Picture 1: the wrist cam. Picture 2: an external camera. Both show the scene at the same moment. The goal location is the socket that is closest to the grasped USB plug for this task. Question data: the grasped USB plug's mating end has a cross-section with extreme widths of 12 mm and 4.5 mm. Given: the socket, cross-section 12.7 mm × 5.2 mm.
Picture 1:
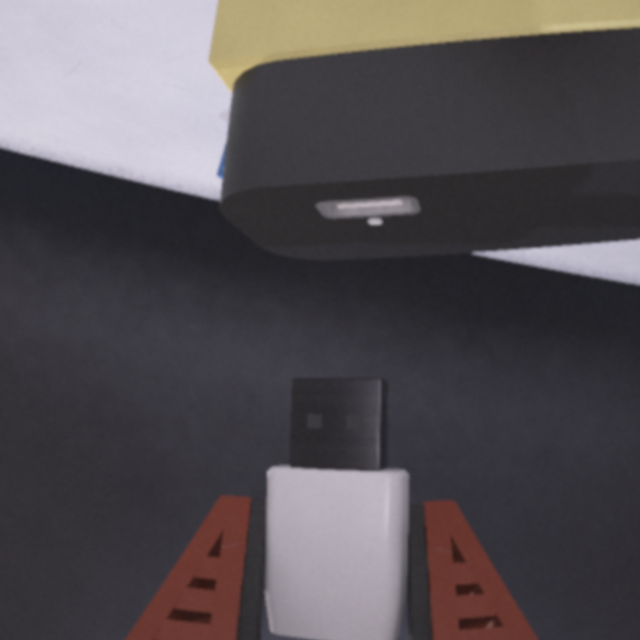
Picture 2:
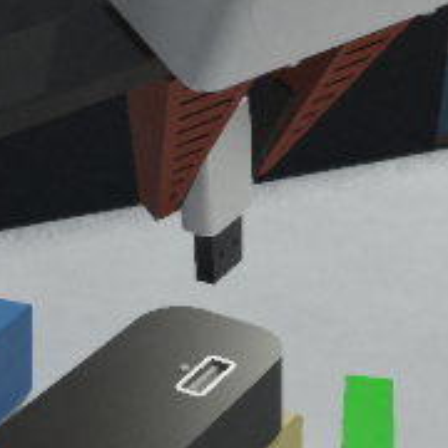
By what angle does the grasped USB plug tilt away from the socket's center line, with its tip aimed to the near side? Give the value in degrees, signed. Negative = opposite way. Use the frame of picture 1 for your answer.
0
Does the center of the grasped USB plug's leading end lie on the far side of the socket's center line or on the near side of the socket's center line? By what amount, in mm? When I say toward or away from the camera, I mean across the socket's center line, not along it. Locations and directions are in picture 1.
2 mm to the near side
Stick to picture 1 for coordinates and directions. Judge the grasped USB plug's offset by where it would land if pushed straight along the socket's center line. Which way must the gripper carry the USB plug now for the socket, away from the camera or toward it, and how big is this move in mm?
Away from the camera, 2 mm.
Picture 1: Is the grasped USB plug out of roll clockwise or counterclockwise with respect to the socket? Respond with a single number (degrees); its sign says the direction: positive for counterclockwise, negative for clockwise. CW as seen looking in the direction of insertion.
2
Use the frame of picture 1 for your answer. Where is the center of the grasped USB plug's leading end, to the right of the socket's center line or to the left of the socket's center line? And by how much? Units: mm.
4 mm left
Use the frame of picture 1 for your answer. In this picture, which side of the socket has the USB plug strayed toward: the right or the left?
It has strayed toward the left.
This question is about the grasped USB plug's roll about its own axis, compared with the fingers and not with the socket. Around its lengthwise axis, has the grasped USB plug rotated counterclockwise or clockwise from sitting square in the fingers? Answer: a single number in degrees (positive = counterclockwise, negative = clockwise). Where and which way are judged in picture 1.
16
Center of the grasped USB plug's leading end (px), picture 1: (340, 379)
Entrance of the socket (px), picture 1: (368, 207)
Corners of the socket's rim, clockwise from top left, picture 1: (321, 204), (409, 198), (414, 211), (330, 216)
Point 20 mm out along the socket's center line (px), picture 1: (367, 345)
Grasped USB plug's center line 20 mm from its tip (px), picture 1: (337, 528)
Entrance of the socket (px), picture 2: (206, 375)
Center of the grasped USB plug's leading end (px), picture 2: (219, 270)
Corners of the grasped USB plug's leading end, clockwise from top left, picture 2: (194, 280), (224, 255), (243, 259), (214, 285)
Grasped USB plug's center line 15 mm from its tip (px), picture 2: (217, 203)
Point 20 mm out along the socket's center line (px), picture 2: (202, 294)
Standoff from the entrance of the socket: 25 mm
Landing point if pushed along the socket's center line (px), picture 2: (222, 371)
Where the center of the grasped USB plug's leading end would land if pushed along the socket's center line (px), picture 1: (344, 203)
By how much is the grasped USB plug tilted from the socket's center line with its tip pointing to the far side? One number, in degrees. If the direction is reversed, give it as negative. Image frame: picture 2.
0
